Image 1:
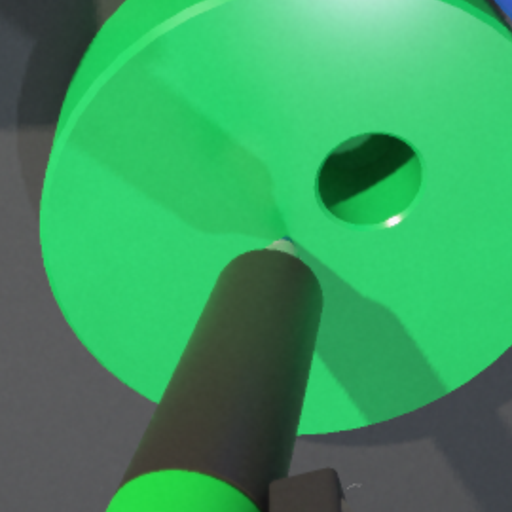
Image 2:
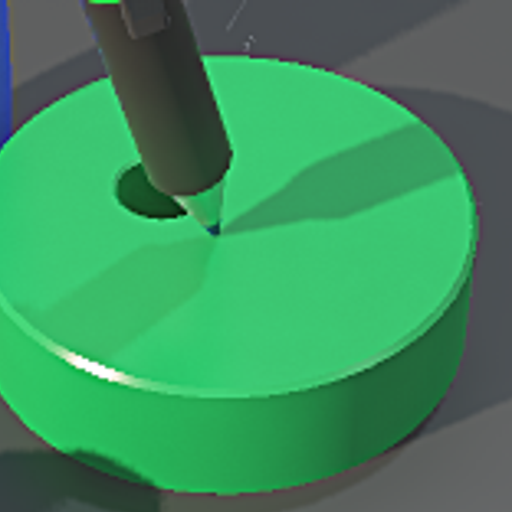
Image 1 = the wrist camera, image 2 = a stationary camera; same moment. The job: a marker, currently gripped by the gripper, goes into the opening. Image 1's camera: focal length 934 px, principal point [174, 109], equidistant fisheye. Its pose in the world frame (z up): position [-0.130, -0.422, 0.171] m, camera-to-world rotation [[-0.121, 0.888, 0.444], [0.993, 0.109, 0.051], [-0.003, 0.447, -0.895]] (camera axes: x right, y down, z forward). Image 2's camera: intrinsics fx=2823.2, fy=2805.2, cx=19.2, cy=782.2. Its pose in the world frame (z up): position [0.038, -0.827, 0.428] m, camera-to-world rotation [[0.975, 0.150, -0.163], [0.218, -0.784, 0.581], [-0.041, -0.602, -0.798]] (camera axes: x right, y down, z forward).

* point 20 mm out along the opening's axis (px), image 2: [162, 110]
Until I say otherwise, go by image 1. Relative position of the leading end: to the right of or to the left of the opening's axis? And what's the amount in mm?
left, 17.5 mm
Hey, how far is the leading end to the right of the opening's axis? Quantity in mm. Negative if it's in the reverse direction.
-17.5
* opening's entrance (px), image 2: [162, 185]
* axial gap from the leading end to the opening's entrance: 0.4 mm
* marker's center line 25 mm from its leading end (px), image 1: [268, 298]
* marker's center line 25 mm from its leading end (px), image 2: [189, 161]
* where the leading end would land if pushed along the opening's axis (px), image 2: [215, 235]
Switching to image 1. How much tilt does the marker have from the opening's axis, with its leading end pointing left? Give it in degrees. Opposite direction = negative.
-9
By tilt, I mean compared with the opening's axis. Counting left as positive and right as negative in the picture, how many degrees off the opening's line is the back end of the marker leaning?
9°
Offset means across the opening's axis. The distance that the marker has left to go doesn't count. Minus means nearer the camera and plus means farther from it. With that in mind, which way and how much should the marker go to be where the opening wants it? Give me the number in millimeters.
-7.2 mm
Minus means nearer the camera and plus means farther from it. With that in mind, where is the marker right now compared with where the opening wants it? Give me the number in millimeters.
+7.2 mm
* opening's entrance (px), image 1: [371, 183]
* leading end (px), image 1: [287, 240]
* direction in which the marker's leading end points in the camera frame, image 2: [0.27, 0.40, 0.88]
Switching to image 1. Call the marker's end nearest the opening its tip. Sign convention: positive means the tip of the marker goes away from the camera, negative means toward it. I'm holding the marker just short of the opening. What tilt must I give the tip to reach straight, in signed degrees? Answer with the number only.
-15
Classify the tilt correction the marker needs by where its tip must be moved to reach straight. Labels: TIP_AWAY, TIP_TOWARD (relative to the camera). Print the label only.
TIP_TOWARD
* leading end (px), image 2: [215, 233]
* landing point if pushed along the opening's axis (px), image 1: [287, 239]
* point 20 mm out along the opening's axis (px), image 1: [393, 246]
